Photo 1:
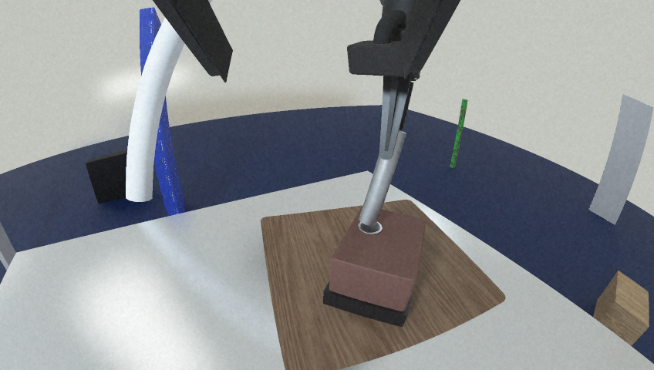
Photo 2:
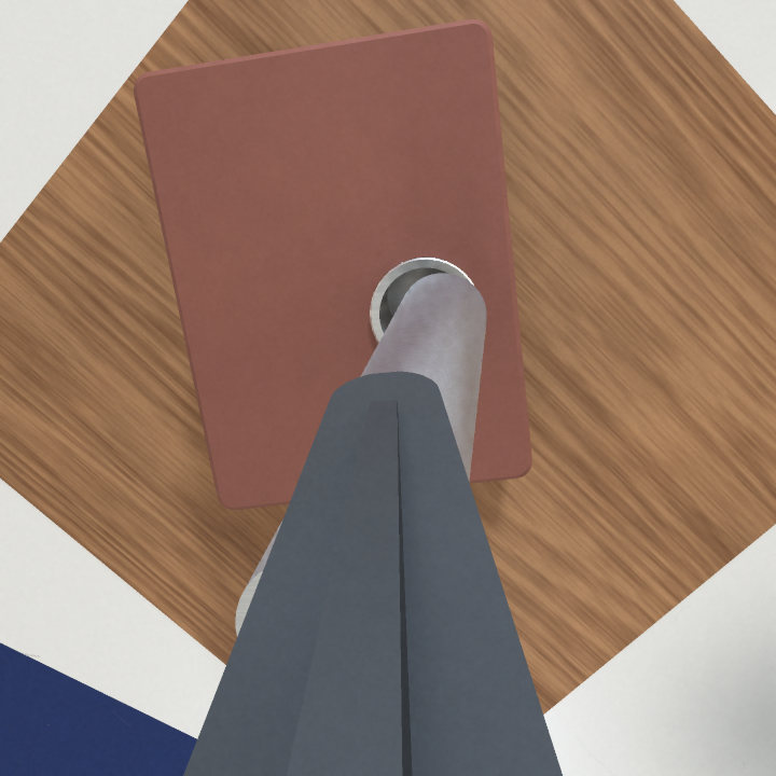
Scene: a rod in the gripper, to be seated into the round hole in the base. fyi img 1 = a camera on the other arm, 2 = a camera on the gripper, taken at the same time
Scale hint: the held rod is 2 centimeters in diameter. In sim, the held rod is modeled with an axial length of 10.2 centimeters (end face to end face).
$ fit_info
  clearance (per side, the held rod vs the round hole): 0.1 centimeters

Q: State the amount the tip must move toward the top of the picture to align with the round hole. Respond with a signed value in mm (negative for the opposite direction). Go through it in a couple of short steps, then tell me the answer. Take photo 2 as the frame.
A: Tip at [442, 316], round hole at [425, 314]
Gap along the axis ≈ 5.8 mm
Pushed straight in, it lands at [442, 313]
Its miss has a component of 1.6 px toward the top of the picture
Scale that way ≈ 4.2 px/mm
Offset = 1.6 / 4.2 = 0.4 mm
Answer: -0.4

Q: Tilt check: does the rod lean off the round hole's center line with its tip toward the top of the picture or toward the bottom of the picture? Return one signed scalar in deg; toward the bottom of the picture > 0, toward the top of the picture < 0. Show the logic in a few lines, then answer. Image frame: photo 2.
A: Tip at [442, 316]
30 mm back along its center line: [428, 362]
If it were straight, that would be at [449, 335]
The difference has a component of 27.6 px toward the bottom of the picture
At about 5.28 px/mm, that's 27.6 / 5.28 = 5.2 mm
Its back end leans asin(5.2 / 30) = 10° that way, so its tip points toward the top of the picture
Answer: -10

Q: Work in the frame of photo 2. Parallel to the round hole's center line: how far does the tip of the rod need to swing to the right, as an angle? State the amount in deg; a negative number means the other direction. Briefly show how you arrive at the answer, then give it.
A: Tip at [442, 316]
30 mm back along its center line: [428, 362]
If it were straight, that would be at [449, 335]
The difference has a component of 20.1 px to the left
At about 5.36 px/mm, that's 20.1 / 5.36 = 3.8 mm
Its back end leans asin(3.8 / 30) = 7° that way, so its tip points to the right
Answer: -7
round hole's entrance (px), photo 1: [370, 226]
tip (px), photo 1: [367, 220]
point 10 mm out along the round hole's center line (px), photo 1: [371, 218]
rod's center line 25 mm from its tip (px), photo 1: [374, 200]
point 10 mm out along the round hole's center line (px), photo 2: [426, 319]
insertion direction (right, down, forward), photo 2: [0.04, -0.23, 0.97]
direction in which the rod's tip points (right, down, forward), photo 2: [0.17, -0.39, 0.91]
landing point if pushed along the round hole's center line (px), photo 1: [367, 225]

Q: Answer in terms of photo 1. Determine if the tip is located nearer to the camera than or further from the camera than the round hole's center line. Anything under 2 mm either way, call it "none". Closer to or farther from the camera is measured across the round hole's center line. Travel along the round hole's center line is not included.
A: none
